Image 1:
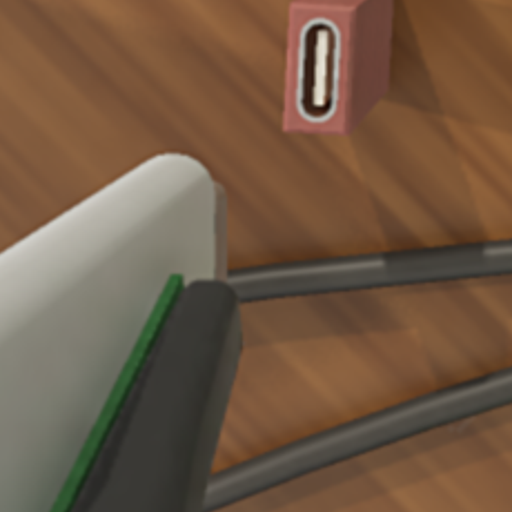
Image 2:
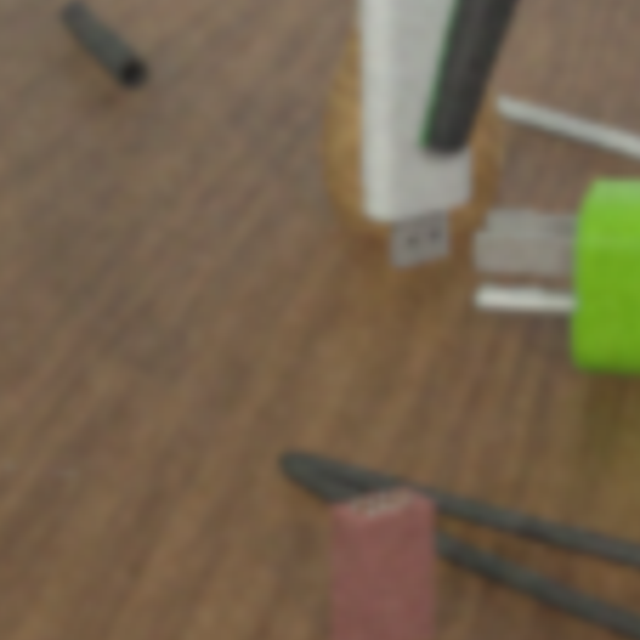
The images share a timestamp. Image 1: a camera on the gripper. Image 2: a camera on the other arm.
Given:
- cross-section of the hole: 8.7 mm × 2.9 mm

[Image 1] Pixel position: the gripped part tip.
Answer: [210, 239]
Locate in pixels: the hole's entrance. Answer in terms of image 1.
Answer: [318, 70]
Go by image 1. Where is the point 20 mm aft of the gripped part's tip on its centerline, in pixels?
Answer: [97, 338]
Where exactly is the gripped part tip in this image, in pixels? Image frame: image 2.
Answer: [418, 259]
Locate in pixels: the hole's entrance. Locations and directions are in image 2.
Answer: [382, 503]
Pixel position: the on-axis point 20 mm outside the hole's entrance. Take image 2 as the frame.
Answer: [383, 356]
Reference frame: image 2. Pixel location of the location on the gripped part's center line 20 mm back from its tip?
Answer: [416, 105]
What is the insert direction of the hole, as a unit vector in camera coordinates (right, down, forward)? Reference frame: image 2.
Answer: [0.01, 0.95, 0.32]
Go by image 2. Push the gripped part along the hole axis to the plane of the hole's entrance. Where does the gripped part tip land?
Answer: [416, 493]
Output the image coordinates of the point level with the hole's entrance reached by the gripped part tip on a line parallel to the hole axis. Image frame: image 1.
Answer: [316, 128]
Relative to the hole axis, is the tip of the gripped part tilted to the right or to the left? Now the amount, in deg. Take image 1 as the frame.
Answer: 1 degree right
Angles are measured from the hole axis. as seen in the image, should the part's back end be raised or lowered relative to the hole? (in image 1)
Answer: it should be lowered.
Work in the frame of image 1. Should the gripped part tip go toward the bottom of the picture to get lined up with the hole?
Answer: no
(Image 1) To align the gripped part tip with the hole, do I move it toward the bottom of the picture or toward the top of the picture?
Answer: up
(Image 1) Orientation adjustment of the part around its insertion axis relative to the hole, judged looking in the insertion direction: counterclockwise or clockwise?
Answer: clockwise
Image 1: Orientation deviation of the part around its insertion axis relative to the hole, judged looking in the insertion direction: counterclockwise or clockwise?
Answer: counterclockwise
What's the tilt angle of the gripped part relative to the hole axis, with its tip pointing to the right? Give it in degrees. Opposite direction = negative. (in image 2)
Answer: 1
